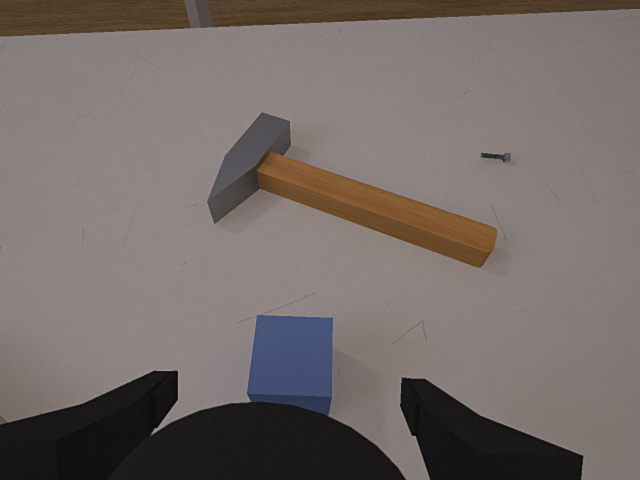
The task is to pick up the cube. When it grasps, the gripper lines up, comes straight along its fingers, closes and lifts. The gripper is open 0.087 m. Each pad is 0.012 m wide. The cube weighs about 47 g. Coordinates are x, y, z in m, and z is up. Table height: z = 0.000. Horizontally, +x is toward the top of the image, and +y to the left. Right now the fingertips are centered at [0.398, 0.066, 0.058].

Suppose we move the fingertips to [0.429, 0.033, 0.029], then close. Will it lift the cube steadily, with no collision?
No.

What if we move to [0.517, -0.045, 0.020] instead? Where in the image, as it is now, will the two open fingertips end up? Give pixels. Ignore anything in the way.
[405, 211] and [540, 215]

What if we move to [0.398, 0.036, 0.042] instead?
[259, 396] and [464, 402]

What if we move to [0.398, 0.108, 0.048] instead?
[81, 391] and [293, 397]

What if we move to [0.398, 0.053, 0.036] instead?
[221, 399] and [420, 405]

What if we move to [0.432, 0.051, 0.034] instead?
[237, 326] and [414, 332]
